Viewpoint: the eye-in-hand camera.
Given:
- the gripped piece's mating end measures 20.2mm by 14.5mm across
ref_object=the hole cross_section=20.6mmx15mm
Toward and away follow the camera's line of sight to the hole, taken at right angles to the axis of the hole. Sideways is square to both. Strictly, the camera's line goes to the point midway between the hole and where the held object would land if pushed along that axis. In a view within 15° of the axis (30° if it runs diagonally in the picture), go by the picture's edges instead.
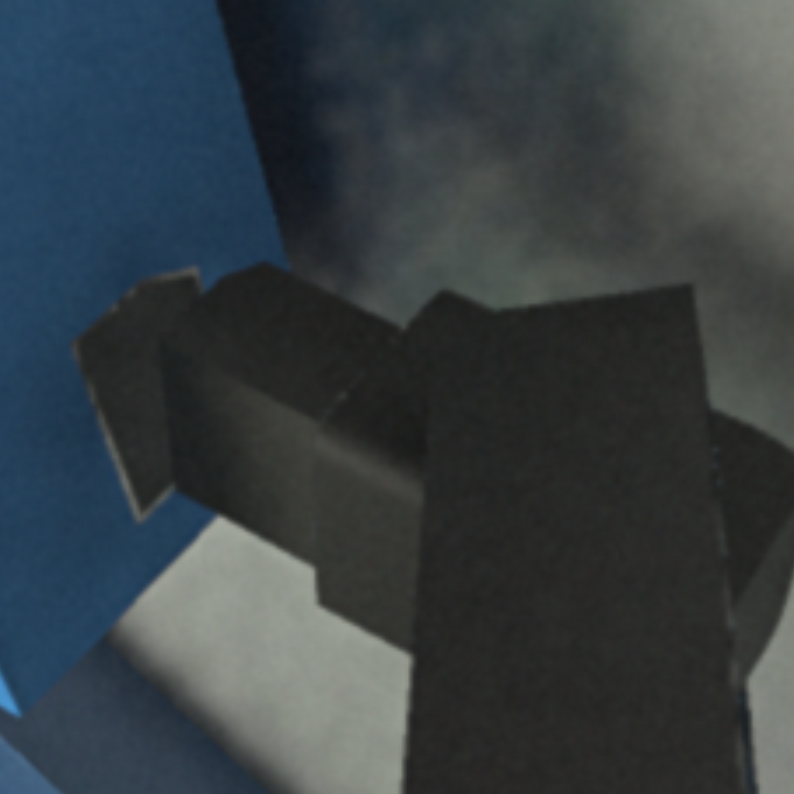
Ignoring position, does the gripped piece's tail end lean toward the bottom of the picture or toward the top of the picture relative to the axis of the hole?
down

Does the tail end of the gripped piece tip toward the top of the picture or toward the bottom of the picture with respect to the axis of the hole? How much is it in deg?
8.9 deg down

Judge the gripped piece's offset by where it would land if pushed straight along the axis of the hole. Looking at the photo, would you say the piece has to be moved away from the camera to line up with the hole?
Yes

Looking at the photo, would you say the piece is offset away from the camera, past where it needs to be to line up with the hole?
No

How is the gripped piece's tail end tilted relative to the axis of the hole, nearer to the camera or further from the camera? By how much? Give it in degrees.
11.6 deg further

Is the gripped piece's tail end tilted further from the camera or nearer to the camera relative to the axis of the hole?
further

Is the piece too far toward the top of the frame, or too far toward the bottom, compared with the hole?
Too far toward the top

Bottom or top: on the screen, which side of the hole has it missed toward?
top

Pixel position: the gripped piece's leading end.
(216, 364)

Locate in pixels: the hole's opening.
(162, 383)

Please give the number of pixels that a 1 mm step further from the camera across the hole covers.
7.0

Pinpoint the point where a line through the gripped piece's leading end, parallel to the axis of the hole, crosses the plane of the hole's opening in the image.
(150, 343)

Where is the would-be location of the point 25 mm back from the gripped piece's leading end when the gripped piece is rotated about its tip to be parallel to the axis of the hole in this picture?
(457, 440)
